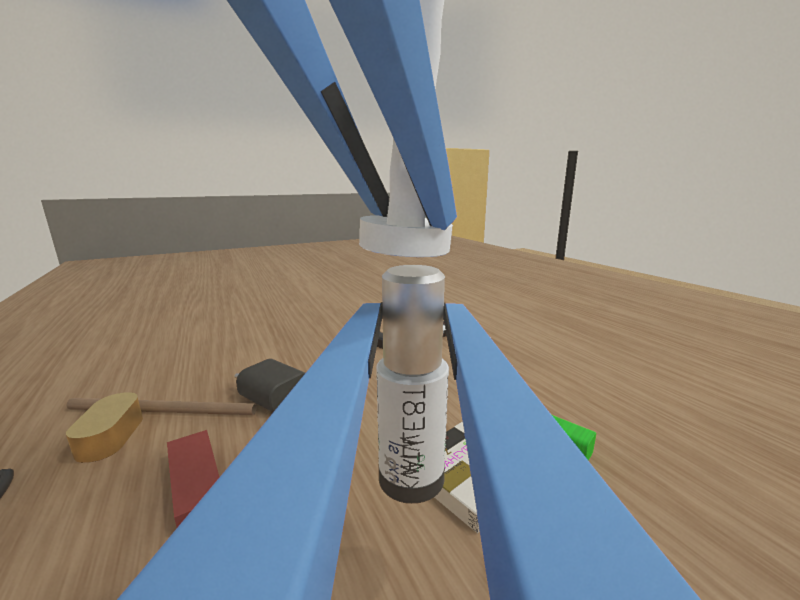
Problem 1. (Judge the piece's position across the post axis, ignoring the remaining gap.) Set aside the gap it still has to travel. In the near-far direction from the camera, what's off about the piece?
It's too near the camera.
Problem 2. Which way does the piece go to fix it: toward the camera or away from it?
Away from the camera, 7.1 mm.
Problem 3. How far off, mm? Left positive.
3.1 mm
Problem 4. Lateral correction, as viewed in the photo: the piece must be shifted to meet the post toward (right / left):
Right
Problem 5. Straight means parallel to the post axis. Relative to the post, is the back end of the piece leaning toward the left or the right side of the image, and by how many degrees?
Toward the right side, 4 degrees
